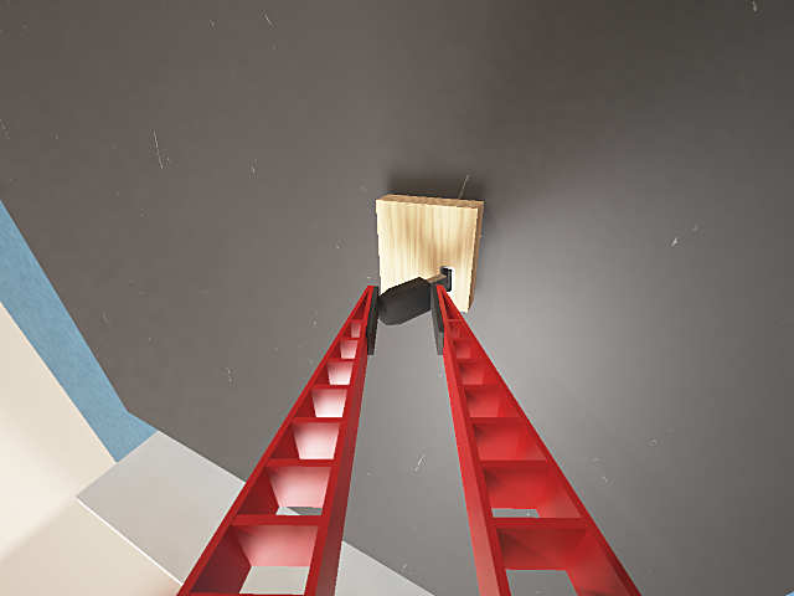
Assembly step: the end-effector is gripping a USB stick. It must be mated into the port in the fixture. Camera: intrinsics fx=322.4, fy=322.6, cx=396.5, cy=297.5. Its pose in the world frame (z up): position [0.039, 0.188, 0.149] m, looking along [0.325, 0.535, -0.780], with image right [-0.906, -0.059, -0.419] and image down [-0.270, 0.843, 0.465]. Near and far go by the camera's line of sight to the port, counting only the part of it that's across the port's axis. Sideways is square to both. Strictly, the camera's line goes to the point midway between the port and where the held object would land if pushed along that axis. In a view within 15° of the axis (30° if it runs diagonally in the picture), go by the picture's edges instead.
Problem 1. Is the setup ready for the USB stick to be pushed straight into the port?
No. Tilt the USB stick's tail end 25.2° to the right and 15.5° toward the viewer, pivoting on its tip. Move the USB stick 2 mm toward the viewer. Then guide it straight in.
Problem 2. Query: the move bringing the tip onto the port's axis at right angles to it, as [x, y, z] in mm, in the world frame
[-0.4, -1.9, 0.0]
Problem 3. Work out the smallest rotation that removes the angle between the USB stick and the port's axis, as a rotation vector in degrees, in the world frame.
[4, -29, 0]
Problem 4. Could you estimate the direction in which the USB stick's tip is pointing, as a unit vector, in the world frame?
[-0.49, -0.06, -0.87]
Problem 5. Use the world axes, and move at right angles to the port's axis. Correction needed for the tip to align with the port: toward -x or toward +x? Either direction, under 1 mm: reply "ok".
ok
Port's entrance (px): (446, 280)
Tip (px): (443, 285)
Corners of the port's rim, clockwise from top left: (442, 267), (452, 269), (451, 292), (441, 290)
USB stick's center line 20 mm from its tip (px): (411, 299)
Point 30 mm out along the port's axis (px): (425, 310)
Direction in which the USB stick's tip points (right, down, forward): [0.81, -0.33, 0.49]
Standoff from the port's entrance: 3 mm
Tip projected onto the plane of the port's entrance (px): (445, 283)
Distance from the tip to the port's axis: 2 mm
